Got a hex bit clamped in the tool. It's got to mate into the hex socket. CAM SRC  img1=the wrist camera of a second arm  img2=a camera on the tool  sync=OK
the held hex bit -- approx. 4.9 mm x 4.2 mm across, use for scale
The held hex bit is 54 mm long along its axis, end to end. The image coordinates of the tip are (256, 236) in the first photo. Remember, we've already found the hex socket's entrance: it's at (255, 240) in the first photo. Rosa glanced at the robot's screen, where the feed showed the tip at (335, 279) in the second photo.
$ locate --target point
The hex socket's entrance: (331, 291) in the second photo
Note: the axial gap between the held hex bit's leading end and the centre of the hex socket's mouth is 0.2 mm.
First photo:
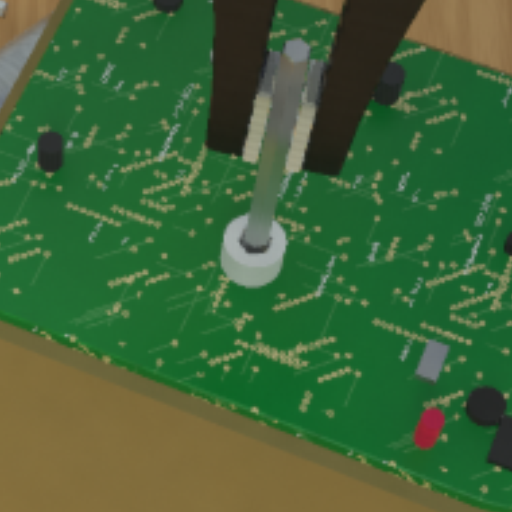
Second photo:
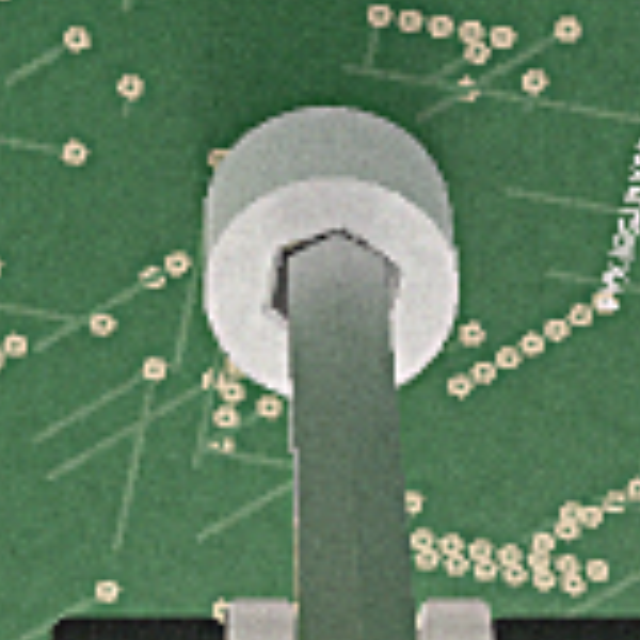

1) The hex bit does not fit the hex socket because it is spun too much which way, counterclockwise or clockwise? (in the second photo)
counterclockwise
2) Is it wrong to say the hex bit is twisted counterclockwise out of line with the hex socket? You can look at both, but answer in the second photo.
No
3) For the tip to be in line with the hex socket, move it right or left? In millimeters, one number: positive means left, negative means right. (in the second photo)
0
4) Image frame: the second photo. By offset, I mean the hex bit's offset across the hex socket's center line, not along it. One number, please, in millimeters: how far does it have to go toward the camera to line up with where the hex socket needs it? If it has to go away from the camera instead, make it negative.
-1 mm
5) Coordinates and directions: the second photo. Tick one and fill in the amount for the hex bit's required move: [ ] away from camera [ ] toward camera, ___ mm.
Away from camera, 1 mm
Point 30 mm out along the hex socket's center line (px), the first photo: (275, 143)
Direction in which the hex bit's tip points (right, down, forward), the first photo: [-0.01, 0.45, 0.89]
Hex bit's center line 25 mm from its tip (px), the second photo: (355, 607)
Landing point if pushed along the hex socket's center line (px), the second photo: (335, 278)
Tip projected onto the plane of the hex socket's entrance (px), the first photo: (256, 237)
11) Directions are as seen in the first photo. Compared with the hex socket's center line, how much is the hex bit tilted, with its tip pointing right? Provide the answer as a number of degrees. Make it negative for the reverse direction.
0
